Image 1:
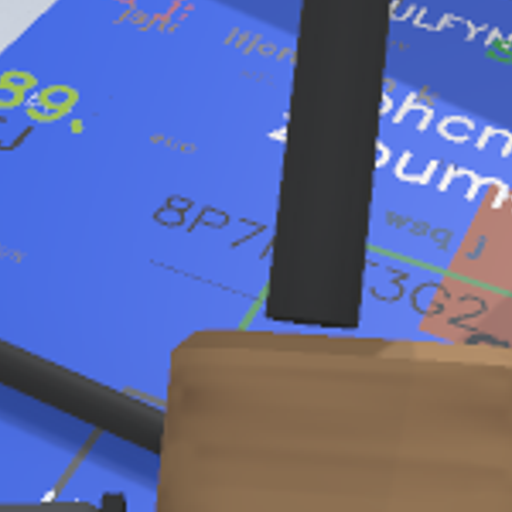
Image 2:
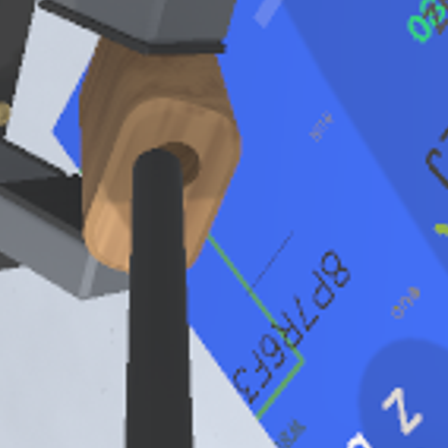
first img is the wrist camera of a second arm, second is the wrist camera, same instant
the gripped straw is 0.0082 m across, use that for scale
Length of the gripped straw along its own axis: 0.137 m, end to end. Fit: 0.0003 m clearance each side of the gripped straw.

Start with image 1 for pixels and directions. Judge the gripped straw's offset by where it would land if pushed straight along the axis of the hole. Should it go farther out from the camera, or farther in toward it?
Farther out from the camera, 2.8 mm.
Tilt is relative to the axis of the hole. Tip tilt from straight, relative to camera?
3° away from the camera.
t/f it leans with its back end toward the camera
true
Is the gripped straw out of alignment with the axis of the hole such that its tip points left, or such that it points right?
left
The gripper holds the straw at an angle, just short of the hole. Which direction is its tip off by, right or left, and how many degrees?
Left, 2 degrees
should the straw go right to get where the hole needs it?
no
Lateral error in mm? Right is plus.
0.7 mm
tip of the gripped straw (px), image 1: [311, 322]
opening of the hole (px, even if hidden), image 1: [301, 345]
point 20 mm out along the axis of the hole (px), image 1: [317, 123]
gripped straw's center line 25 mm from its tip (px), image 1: [342, 42]
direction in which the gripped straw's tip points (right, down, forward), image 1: [-0.11, 0.95, -0.29]
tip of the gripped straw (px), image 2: [157, 170]
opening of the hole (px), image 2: [174, 165]
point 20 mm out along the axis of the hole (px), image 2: [183, 219]
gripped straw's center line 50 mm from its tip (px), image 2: [158, 335]
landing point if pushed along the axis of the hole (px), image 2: [156, 166]
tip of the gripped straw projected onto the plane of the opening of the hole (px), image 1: [310, 342]
